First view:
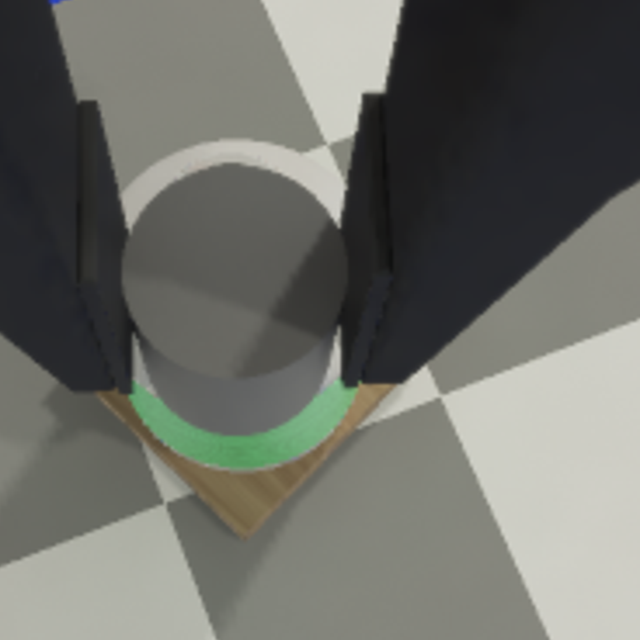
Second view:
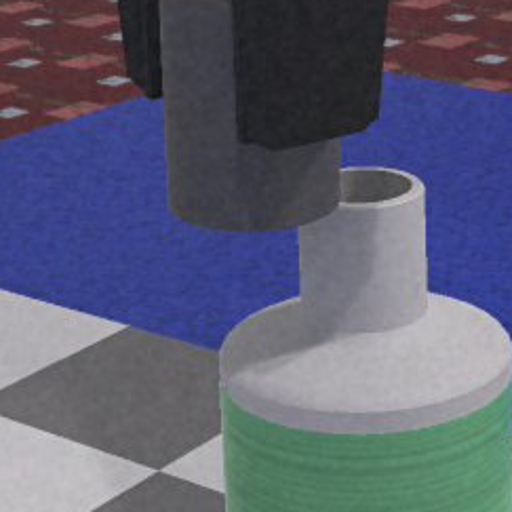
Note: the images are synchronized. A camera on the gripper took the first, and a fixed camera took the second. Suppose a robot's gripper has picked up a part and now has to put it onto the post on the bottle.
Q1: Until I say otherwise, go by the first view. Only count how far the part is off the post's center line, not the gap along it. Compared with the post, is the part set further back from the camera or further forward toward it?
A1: Further forward
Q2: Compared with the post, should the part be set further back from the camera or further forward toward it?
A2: Further back
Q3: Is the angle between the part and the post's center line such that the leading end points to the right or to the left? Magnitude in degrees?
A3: Left, 1°
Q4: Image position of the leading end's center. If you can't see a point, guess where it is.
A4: [236, 344]
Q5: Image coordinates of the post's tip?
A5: [230, 215]
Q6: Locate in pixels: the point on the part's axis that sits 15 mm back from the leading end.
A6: [235, 309]
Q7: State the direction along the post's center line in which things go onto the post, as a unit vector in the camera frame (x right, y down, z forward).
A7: [0.06, 0.29, 0.96]
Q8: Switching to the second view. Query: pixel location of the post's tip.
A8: [360, 185]
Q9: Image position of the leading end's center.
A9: [254, 202]
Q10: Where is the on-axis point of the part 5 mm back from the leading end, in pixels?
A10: [253, 166]
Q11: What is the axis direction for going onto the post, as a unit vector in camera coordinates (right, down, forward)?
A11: [0.03, 0.98, 0.17]
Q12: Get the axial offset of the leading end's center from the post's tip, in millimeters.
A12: 2 mm
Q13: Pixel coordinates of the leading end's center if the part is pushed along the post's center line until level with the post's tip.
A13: [255, 213]
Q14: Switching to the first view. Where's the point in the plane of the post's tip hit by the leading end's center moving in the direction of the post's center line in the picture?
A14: [236, 347]
